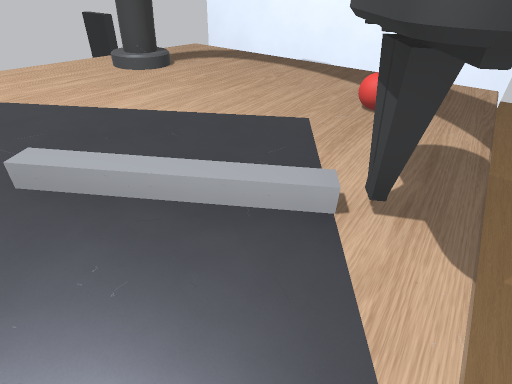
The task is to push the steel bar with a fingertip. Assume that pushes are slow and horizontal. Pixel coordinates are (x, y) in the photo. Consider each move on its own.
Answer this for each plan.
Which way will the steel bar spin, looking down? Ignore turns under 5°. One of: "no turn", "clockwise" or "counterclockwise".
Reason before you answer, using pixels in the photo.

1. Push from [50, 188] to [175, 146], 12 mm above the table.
Center of mass: [174, 179]
Looking along the push, its line passes 33 mm left of the center of mass.
Pushing on the left turns it clockwise.
Answer: clockwise

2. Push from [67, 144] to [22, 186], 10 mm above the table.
Center of mass: [174, 179]
Looking along the push, its line passes 84 mm right of the center of mass.
Pushing on the right turns it counterclockwise.
Answer: counterclockwise

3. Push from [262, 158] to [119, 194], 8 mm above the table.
Center of mass: [174, 179]
The line of the push goes through the center of mass.
That leaves almost no lever to turn it.
Answer: no turn
